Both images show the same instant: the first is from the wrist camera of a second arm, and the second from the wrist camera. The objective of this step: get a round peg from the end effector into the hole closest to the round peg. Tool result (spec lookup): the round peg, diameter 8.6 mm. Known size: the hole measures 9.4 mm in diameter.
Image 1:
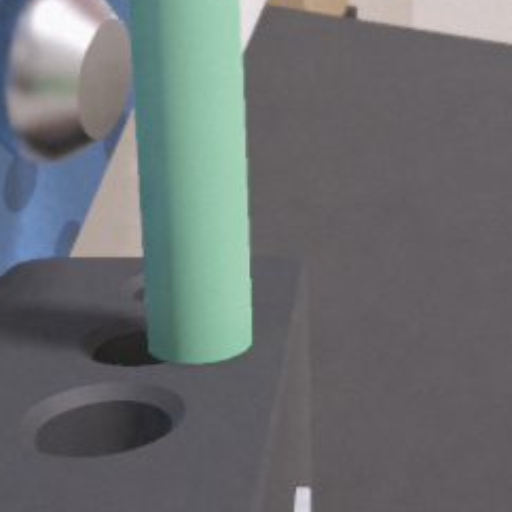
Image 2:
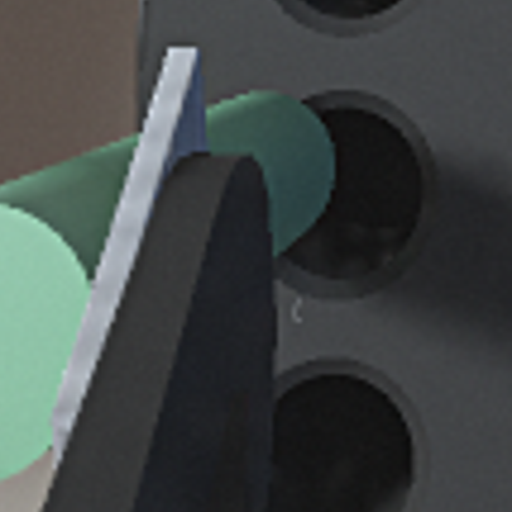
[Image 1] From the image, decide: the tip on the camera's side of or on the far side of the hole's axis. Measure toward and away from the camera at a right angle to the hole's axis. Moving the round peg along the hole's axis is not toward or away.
Camera's side
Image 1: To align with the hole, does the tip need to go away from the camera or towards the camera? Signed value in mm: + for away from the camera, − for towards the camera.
2.3
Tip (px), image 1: (200, 342)
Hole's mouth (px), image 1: (148, 338)
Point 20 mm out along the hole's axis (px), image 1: (134, 106)
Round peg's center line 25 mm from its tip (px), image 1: (186, 42)
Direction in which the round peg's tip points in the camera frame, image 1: [0.01, 0.98, 0.20]
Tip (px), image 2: (261, 169)
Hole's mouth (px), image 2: (340, 194)
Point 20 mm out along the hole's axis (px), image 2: (286, 238)
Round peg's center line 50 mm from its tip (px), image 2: (30, 305)
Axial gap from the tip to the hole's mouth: 0.1 mm
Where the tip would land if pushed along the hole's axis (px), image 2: (261, 169)
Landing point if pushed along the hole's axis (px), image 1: (200, 344)
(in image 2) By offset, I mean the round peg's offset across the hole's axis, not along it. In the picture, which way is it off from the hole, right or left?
left
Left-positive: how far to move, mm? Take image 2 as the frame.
-4.7 mm
